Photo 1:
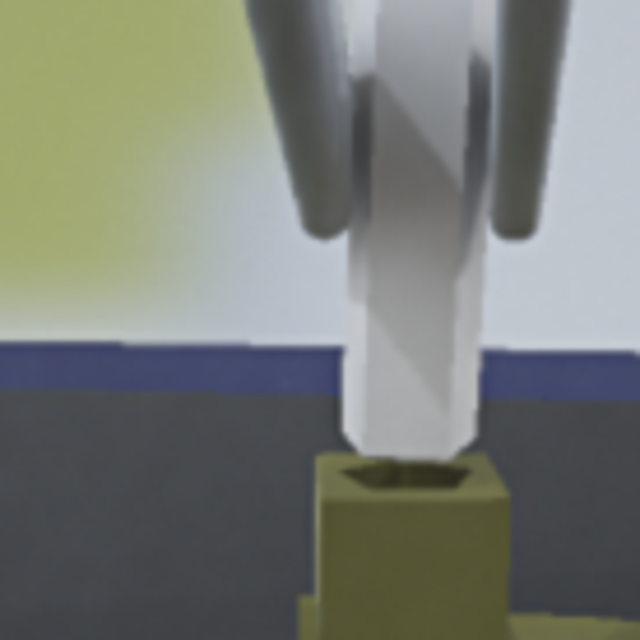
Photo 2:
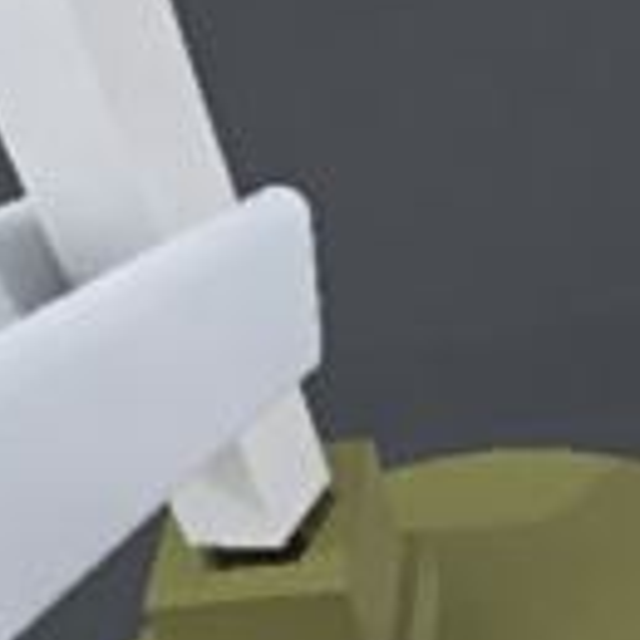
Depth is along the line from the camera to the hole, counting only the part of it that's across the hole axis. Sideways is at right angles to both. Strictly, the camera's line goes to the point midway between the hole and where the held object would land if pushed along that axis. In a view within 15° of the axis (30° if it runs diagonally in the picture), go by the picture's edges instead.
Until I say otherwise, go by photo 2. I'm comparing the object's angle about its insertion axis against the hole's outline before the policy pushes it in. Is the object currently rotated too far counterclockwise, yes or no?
No.

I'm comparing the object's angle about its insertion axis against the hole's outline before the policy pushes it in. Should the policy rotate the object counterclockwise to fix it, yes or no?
Yes.

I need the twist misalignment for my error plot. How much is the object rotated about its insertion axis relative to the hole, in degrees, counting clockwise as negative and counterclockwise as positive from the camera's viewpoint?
-6.9°

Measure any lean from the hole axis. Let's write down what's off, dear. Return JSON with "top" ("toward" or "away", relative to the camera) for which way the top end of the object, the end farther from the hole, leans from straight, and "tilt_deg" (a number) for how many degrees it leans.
{"top": "toward", "tilt_deg": 4.6}

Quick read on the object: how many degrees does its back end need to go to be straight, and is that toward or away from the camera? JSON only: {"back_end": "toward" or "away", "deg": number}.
{"back_end": "away", "deg": 4.6}
